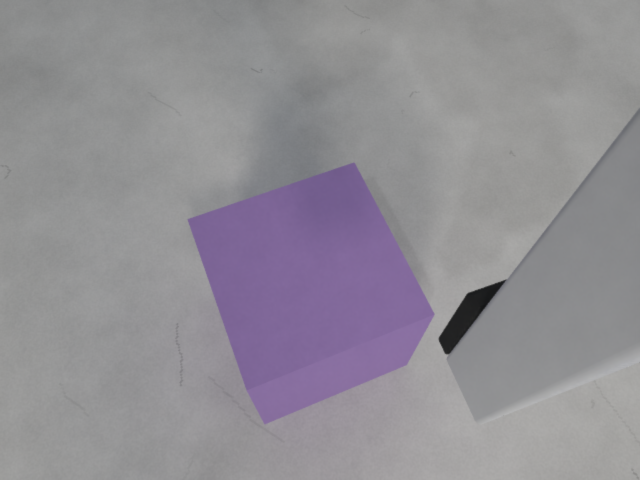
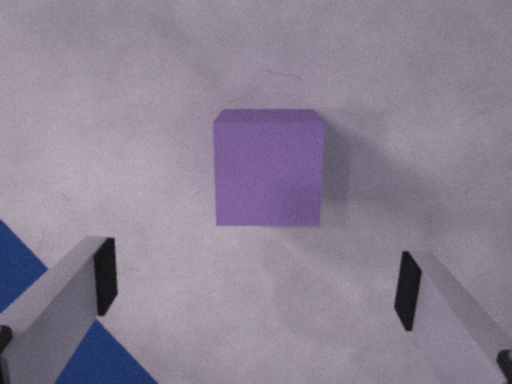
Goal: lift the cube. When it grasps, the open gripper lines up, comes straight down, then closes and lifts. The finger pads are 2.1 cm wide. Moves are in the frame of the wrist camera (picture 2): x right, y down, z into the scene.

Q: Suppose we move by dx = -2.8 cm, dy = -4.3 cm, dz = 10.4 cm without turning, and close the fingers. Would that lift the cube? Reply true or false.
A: false
